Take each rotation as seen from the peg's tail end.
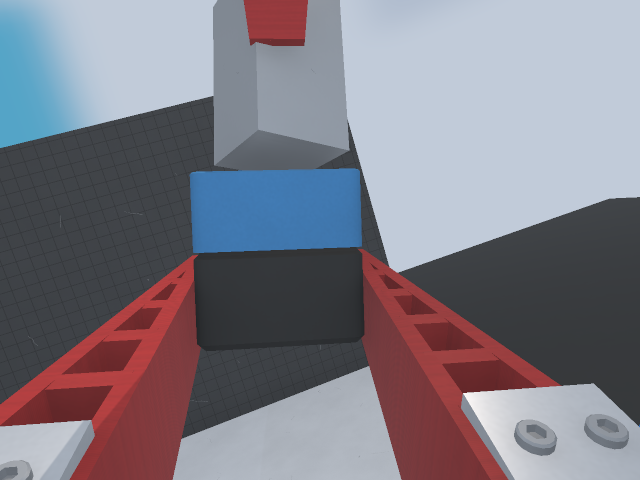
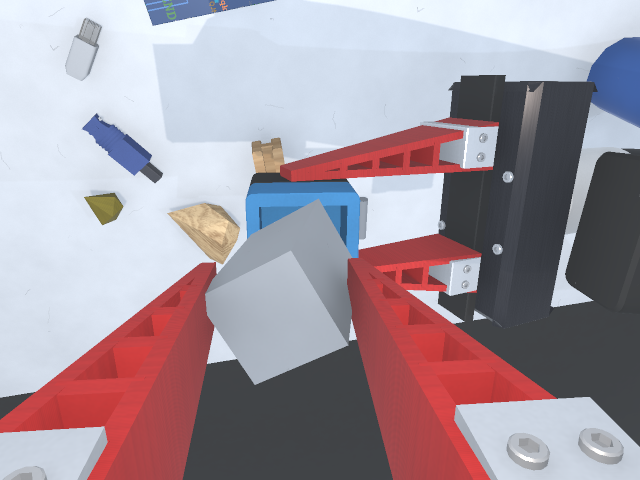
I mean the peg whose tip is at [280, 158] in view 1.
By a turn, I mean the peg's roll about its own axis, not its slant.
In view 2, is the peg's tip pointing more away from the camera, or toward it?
away
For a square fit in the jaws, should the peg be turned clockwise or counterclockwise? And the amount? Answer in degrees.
30 degrees clockwise
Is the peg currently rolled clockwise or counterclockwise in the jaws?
counterclockwise
